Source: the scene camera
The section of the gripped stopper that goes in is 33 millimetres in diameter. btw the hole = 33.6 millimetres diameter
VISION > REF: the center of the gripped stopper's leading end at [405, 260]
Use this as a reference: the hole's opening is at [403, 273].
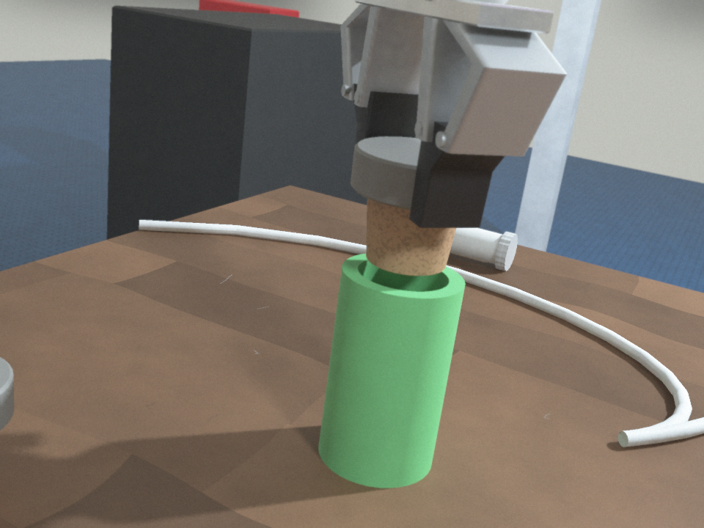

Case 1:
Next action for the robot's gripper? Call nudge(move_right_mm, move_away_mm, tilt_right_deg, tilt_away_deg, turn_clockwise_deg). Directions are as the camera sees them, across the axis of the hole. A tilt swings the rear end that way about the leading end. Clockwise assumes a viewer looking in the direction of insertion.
nudge(-0.1, 0.2, 1, 1, 0)
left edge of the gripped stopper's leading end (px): [366, 254]
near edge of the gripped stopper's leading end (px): [403, 274]
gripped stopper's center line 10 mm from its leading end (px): [409, 234]
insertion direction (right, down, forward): [-0.13, 0.93, 0.33]
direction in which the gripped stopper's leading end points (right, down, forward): [-0.11, 0.93, 0.36]
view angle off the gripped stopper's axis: 70°
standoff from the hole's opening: 5 mm
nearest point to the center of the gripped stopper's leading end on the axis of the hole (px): [405, 259]
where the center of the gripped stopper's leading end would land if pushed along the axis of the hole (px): [403, 274]
